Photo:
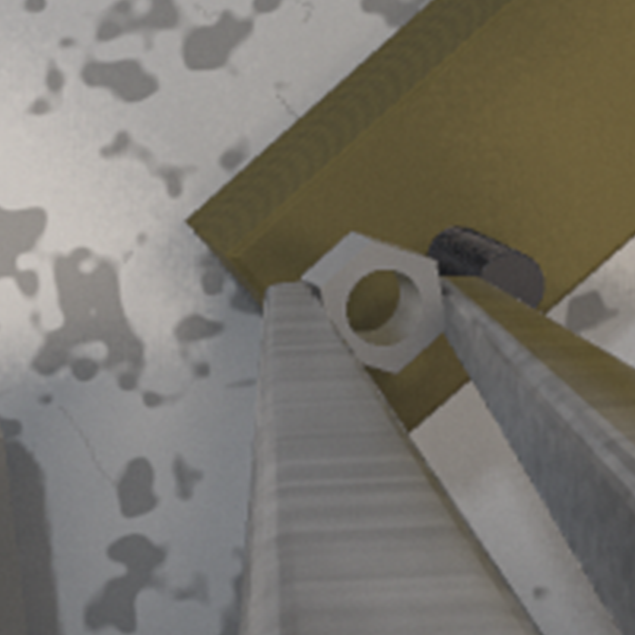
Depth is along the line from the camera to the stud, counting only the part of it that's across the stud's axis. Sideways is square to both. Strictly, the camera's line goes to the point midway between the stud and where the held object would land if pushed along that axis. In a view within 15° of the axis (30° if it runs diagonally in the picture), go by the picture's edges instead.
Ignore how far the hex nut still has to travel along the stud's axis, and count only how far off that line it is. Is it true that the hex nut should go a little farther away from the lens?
Yes

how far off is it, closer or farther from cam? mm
closer, 10.9 mm

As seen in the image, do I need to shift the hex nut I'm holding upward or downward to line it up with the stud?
upward
